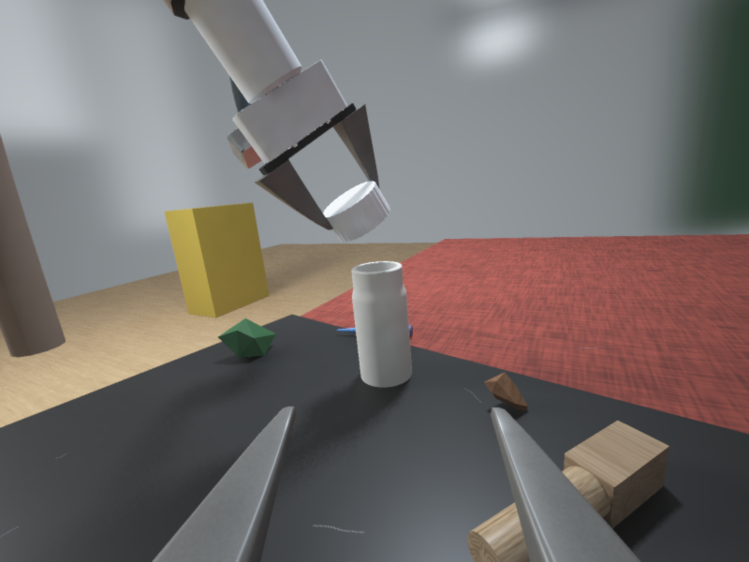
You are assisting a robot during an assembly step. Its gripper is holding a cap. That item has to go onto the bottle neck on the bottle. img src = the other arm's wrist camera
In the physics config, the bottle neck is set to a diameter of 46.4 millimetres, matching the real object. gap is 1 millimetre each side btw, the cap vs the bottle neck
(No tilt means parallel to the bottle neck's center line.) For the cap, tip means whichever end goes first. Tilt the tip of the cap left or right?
Left

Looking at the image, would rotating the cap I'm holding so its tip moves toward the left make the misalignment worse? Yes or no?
No

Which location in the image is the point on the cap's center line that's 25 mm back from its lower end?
[348, 199]

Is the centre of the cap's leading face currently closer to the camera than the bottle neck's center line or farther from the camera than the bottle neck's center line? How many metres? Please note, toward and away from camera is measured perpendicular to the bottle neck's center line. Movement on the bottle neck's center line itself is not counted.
Unclear from this view: probably between 0.0010 m closer and 0.0170 m farther. I'd look again from closer, or from another side.

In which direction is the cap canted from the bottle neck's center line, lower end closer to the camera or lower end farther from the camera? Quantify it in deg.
farther, 15.4 degrees

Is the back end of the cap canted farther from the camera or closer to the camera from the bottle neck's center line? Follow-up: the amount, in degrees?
closer, 15.4 degrees

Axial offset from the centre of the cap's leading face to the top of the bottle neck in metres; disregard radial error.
0.0399 m

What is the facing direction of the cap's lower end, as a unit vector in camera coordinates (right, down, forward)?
[0.51, 0.74, 0.45]

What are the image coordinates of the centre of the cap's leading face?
[364, 223]

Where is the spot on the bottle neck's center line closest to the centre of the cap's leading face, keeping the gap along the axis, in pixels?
[372, 222]

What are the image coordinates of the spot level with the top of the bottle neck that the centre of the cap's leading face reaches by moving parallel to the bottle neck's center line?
[368, 266]

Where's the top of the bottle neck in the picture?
[376, 266]

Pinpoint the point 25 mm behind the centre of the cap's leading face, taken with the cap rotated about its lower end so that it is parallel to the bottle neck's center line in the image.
[361, 194]
